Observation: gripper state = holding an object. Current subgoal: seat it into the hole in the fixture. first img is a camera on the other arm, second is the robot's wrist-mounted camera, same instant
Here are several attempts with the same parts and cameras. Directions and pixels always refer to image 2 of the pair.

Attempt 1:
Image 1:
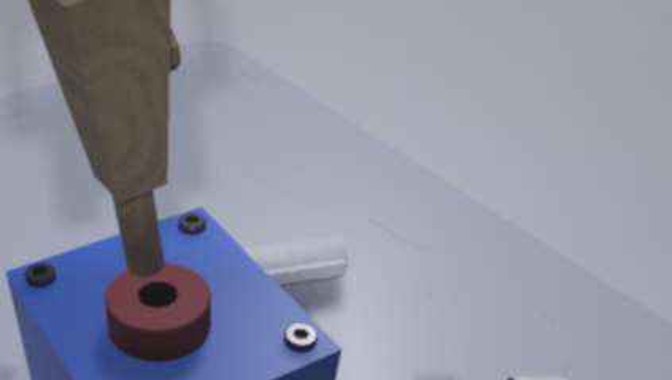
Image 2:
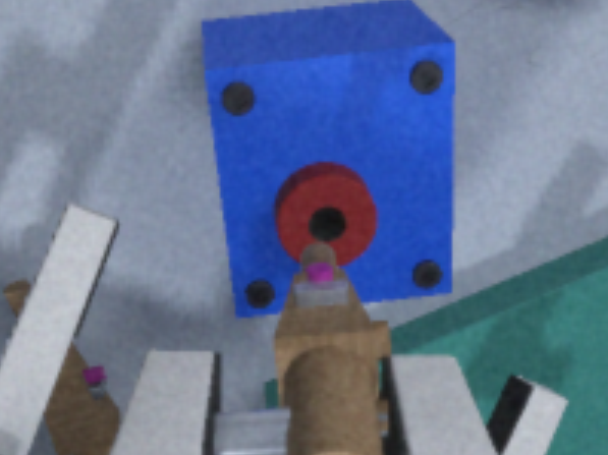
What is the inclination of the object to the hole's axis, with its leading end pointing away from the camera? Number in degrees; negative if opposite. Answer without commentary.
4
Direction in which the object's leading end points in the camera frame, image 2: [0.01, -0.49, 0.87]
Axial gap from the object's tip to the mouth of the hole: 9.3 mm

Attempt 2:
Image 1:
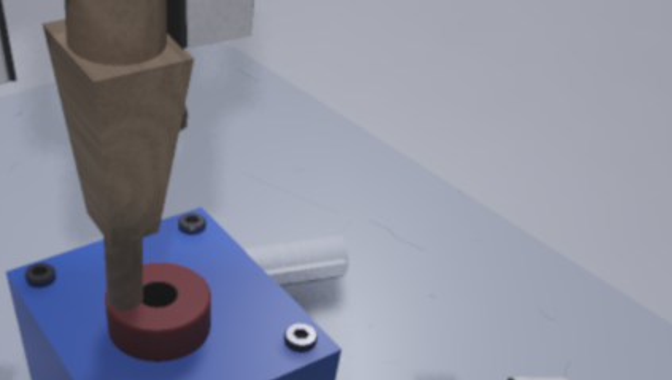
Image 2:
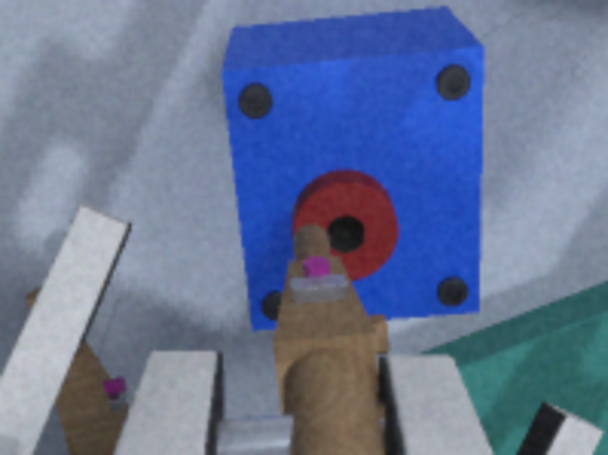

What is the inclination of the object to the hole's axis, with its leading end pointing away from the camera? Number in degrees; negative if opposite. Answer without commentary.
-4
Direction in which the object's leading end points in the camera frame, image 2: [-0.02, -0.55, 0.83]
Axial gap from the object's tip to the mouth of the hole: 1.6 mm

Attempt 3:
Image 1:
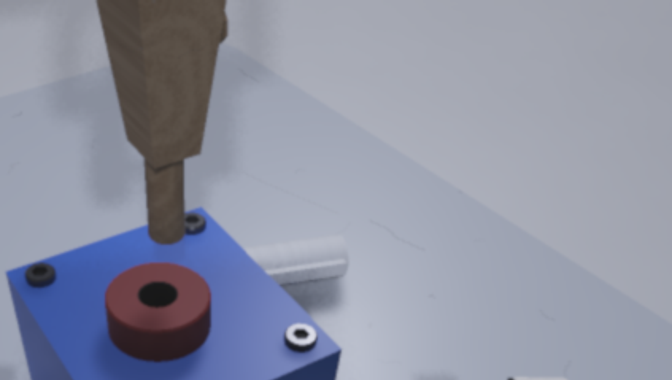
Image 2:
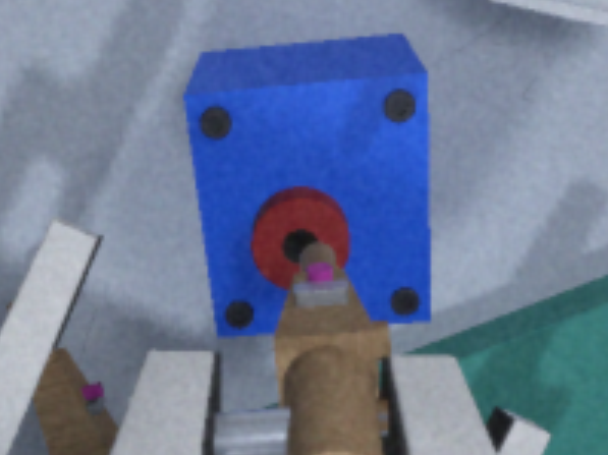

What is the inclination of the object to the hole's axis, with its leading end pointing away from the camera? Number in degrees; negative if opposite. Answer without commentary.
0
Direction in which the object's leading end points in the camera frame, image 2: [0.01, -0.49, 0.87]
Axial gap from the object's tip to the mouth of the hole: 10.9 mm

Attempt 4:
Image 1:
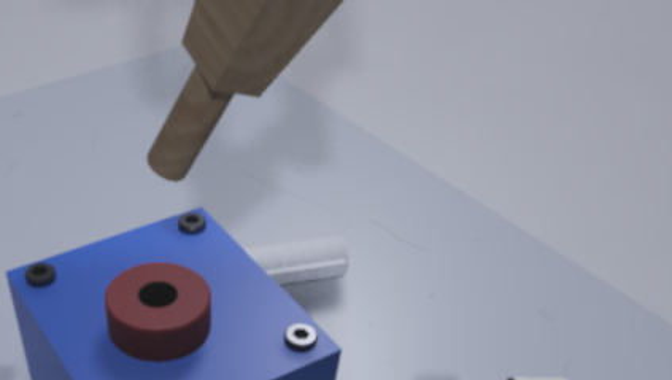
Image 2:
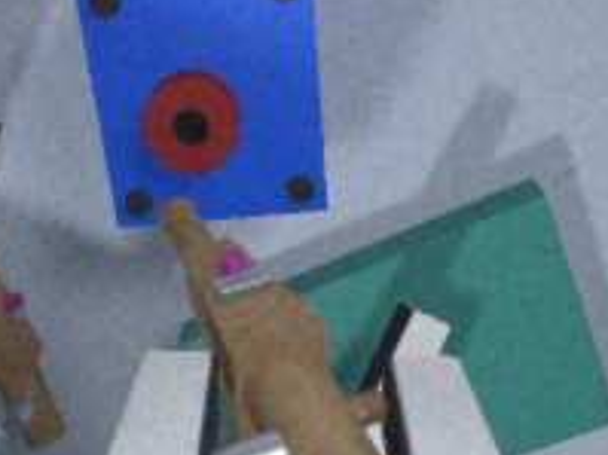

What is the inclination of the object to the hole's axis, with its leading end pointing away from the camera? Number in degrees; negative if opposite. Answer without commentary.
-5
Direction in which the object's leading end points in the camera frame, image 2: [-0.39, -0.63, 0.67]
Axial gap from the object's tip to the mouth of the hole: 30.0 mm
